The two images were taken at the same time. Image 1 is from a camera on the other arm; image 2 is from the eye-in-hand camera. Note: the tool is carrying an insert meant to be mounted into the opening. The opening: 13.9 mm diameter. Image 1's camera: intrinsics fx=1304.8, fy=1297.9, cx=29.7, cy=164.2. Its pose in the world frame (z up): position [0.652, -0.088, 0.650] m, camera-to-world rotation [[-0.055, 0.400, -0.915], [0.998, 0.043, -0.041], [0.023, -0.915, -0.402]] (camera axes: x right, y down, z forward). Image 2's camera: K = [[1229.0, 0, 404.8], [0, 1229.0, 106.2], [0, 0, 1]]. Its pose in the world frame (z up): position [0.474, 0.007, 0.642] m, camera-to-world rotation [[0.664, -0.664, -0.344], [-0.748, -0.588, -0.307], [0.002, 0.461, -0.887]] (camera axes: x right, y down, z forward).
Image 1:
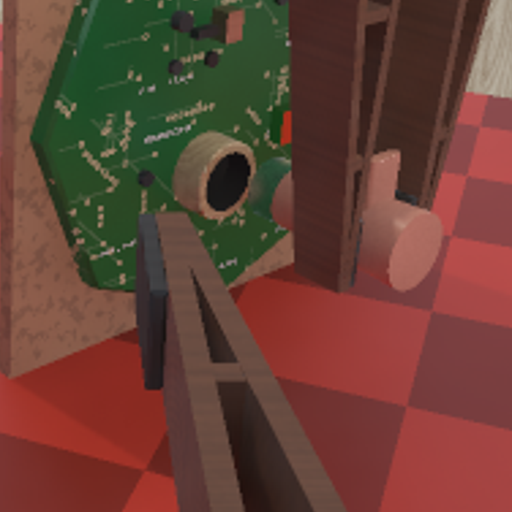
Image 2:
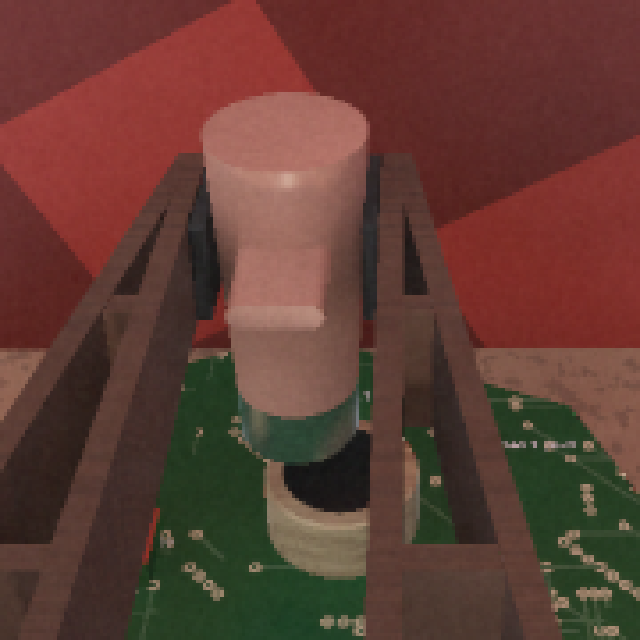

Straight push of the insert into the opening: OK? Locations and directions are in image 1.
Not yet. Shift the insert 2.9 mm toward the bottom of the picture and 3.5 mm toward the viewer. Then guide it straight in.
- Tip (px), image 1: (268, 185)
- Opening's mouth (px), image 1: (228, 182)
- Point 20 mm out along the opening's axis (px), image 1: (298, 214)
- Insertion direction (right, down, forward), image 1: [-0.62, -0.33, 0.71]
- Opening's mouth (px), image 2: (341, 468)
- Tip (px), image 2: (300, 424)
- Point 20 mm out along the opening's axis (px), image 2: (337, 332)
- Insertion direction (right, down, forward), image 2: [0.00, 0.89, 0.46]
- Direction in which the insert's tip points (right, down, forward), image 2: [0.00, 0.89, 0.46]
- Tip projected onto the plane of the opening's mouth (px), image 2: (302, 473)
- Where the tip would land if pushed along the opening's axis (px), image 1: (242, 174)
